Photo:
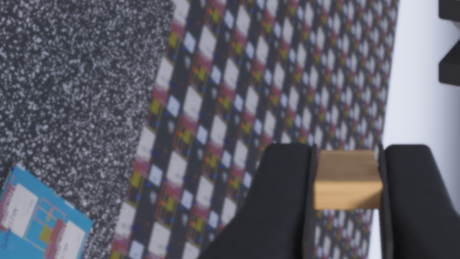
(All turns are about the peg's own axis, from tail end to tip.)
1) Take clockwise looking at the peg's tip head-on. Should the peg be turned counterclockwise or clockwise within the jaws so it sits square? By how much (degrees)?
0 degrees
